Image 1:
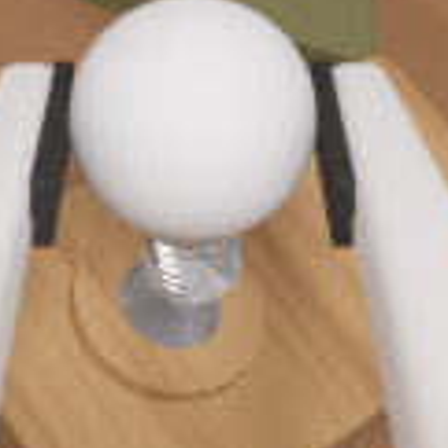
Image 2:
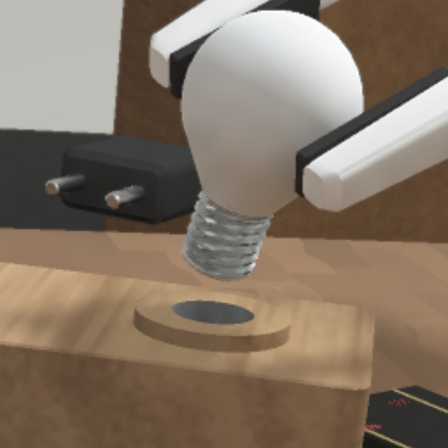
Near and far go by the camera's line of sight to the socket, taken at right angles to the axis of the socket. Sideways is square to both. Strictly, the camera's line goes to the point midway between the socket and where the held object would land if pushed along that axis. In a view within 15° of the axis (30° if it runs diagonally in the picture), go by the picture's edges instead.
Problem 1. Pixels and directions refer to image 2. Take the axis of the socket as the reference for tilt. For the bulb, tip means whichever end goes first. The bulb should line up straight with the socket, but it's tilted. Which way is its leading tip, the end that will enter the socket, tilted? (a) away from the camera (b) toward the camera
a
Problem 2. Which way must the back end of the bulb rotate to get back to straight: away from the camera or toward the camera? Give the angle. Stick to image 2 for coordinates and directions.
Away from the camera, 15°
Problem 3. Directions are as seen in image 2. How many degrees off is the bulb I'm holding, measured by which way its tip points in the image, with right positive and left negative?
-12°
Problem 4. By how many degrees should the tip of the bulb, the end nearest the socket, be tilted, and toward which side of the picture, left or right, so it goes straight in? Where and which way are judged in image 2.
12° to the right
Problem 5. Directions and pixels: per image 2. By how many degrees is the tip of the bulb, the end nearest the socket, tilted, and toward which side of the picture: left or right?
12° to the left
